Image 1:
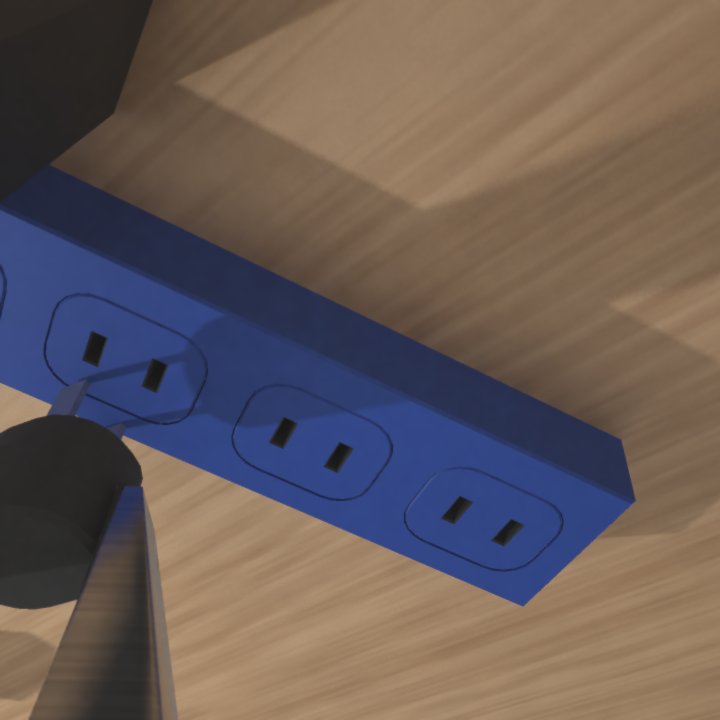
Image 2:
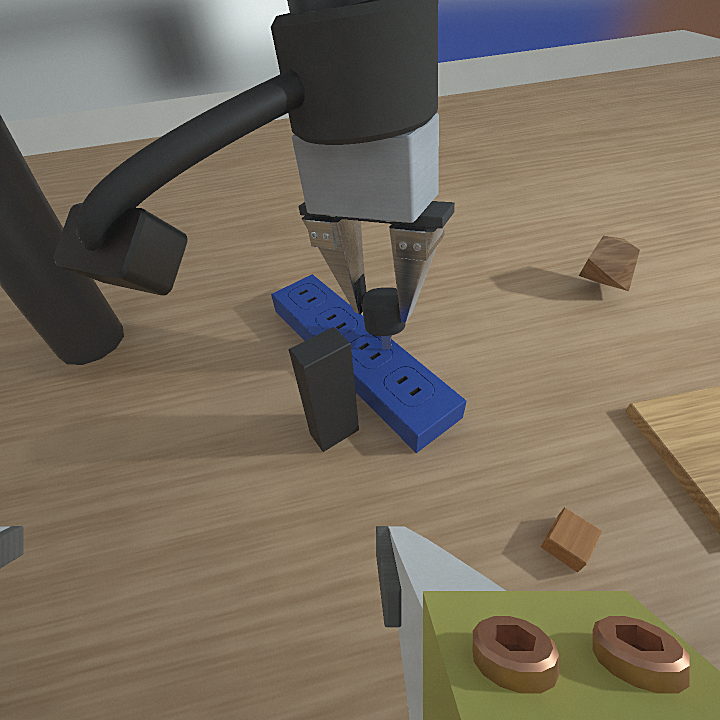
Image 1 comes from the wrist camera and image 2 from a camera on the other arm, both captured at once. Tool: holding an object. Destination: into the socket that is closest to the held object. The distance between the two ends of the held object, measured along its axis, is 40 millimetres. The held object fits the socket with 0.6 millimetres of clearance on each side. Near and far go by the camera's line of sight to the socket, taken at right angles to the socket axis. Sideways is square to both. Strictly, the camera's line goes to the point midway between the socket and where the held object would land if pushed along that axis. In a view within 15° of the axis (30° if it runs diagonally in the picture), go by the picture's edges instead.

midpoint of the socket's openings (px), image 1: x=124, y=362
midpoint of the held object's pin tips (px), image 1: x=94, y=407
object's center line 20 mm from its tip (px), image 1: x=62, y=477
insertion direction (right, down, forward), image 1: [0.13, -0.57, 0.81]
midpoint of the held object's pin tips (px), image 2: x=387, y=342
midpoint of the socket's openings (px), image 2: x=369, y=351
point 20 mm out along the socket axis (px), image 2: x=368, y=330
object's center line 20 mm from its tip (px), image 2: x=384, y=321
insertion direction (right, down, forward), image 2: [0.06, 0.68, 0.73]
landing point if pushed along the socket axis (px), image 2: x=387, y=343
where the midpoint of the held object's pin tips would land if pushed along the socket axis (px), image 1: x=96, y=404
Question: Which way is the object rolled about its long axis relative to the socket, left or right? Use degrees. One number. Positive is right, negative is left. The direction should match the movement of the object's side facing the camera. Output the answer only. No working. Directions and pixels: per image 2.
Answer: -40.5
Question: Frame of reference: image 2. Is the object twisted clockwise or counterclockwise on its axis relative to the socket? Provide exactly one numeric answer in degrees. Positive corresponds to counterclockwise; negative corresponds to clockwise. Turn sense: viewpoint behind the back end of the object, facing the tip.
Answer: -40.5
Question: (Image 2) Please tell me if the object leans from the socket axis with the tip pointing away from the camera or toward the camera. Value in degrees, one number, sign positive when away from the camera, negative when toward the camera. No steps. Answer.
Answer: -4.5
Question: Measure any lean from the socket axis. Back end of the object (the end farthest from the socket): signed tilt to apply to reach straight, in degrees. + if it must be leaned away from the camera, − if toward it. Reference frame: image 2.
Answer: -4.5°
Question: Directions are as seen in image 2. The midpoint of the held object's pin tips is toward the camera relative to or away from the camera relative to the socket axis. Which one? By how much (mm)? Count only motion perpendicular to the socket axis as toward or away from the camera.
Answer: 7 mm away
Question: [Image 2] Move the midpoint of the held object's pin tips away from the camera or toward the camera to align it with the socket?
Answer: toward
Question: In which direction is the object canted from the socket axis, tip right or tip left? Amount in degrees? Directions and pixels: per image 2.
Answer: 4.2 degrees right
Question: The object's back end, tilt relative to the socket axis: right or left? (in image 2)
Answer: left
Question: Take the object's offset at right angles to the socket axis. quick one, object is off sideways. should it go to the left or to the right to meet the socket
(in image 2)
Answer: to the left
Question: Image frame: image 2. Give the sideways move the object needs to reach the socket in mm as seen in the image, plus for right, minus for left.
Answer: -13 mm
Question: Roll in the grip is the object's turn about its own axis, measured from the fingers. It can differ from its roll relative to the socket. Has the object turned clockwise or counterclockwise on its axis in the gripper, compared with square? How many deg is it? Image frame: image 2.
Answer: 23.8 degrees counterclockwise
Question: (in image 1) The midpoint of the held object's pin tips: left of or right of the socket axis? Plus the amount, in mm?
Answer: 0 mm
